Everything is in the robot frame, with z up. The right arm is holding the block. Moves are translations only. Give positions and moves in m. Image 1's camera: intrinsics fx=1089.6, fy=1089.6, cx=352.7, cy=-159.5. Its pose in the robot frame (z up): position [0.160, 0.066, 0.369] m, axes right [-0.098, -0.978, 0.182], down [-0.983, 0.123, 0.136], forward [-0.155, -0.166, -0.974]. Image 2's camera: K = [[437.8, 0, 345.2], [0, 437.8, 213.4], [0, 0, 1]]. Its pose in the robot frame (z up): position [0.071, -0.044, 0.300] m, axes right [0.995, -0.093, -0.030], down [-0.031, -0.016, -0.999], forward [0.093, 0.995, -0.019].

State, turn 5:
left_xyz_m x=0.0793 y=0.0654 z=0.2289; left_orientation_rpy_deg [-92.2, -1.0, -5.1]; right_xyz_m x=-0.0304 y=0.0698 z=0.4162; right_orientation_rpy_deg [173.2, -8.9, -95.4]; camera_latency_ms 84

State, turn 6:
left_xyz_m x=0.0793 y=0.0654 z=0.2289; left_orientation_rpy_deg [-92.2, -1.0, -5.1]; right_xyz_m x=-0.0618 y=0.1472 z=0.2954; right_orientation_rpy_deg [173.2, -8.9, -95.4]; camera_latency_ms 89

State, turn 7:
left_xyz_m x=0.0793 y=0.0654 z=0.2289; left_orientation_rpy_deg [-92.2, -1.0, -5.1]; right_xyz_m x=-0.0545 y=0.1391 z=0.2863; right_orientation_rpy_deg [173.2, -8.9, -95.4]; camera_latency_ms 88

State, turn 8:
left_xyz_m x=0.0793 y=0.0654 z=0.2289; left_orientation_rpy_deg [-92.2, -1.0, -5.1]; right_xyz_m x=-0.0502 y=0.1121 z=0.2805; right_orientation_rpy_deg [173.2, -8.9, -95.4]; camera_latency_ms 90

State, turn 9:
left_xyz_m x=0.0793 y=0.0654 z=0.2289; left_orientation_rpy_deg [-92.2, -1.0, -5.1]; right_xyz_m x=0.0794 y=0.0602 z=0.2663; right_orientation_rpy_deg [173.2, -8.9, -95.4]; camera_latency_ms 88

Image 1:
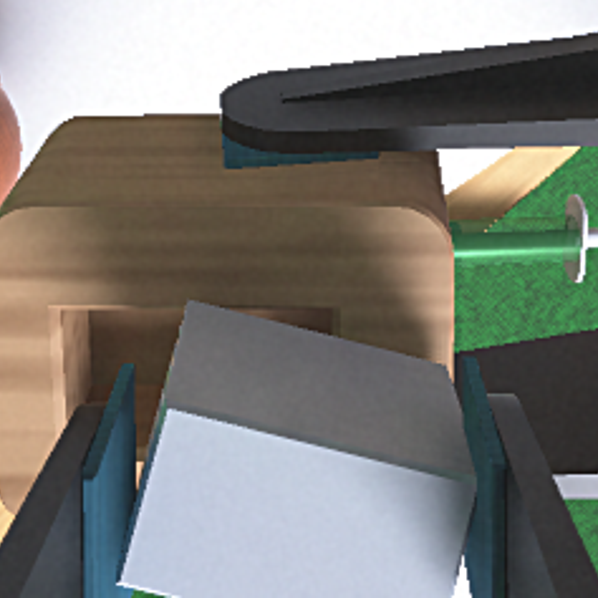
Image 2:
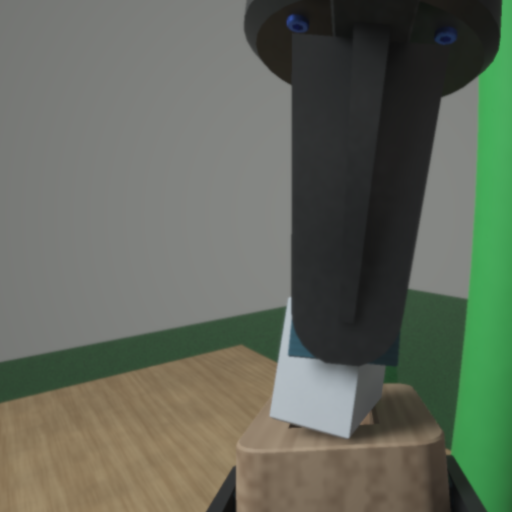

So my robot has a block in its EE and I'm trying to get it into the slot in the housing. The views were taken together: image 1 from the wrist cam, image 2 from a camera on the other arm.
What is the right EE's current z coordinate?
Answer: 0.2663 m
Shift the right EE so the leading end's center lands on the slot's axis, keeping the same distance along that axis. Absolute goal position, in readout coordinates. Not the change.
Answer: x=0.0810 y=0.0722 z=0.2639
